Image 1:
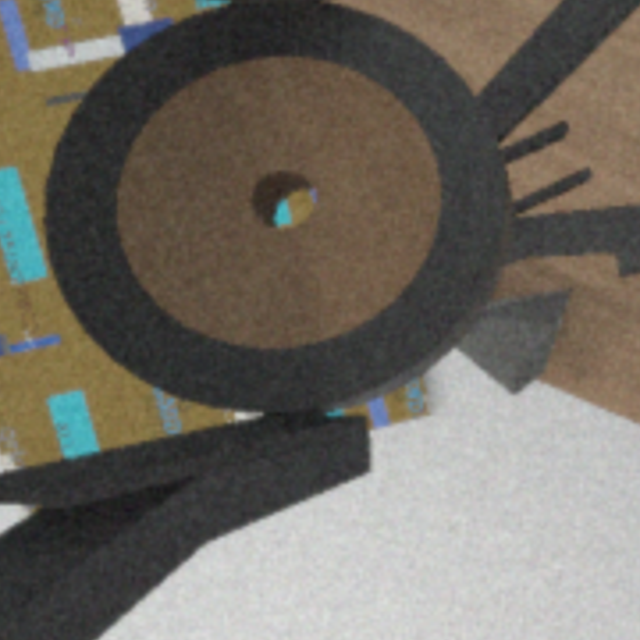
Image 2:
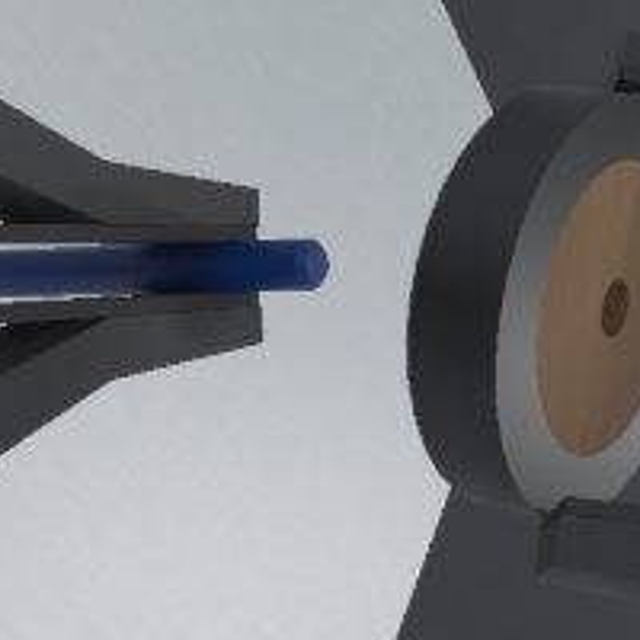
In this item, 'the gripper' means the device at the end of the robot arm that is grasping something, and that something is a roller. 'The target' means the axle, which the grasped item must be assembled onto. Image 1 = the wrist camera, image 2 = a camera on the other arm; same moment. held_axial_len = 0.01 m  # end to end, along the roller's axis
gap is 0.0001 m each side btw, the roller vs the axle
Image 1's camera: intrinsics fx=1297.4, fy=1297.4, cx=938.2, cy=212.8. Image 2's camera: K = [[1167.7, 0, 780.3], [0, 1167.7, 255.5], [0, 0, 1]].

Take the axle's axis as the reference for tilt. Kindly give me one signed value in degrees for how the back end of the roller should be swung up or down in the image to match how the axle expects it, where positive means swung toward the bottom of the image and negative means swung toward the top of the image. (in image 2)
-10°
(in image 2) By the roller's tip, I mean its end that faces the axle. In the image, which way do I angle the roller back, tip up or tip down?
Tip down
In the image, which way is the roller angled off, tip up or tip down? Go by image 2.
Tip up
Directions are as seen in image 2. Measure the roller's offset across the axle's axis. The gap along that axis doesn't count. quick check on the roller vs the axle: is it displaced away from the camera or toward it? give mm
toward the camera, 2 mm
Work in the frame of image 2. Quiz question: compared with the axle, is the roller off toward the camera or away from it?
Toward it
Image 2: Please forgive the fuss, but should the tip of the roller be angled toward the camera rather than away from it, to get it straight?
Yes
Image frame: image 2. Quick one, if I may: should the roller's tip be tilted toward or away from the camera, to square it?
Toward
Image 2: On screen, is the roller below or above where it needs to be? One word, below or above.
below
